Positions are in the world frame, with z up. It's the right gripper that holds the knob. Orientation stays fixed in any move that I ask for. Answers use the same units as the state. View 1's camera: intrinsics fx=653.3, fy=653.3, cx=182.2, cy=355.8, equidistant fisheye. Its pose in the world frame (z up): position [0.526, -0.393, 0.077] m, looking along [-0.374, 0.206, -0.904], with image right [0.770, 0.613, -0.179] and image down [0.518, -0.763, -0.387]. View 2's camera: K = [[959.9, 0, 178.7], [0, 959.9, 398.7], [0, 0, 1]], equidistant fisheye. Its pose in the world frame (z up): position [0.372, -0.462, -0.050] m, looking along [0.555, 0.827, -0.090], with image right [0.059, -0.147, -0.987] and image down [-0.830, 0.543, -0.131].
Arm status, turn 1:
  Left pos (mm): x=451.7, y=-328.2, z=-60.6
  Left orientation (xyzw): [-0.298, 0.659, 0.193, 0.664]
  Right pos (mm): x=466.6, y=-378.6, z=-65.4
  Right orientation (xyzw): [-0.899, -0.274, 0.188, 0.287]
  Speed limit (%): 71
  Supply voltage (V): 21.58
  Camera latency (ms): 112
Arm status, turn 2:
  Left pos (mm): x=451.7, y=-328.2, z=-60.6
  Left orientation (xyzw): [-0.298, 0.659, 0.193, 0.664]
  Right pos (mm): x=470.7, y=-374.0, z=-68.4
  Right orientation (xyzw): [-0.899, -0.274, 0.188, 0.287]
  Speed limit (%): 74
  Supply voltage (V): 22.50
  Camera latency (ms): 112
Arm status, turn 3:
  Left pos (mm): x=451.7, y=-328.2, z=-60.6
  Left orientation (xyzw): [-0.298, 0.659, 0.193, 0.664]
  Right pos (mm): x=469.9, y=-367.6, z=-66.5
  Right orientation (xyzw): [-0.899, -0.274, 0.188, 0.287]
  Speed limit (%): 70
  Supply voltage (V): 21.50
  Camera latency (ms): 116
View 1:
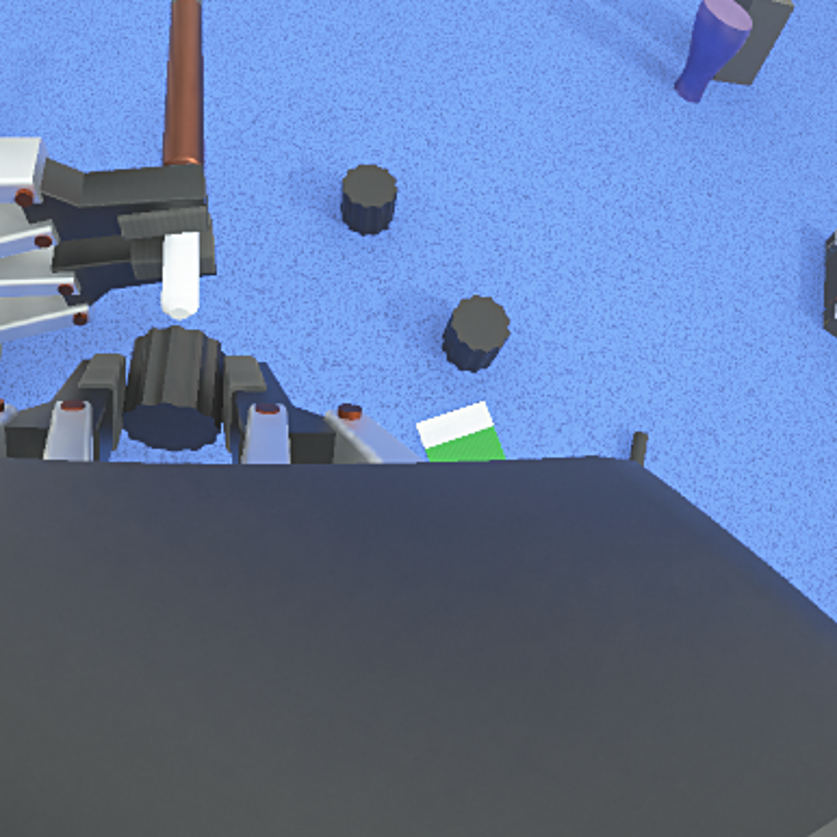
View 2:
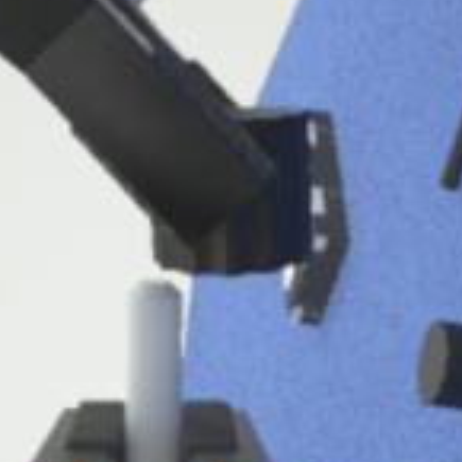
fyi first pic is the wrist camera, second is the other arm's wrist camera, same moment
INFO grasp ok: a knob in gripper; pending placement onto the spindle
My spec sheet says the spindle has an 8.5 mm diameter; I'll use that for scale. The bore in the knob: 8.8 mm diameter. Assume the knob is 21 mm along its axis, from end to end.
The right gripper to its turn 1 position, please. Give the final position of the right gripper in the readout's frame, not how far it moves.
x=466.6, y=-378.6, z=-65.4
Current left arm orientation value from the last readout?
[-0.298, 0.659, 0.193, 0.664]
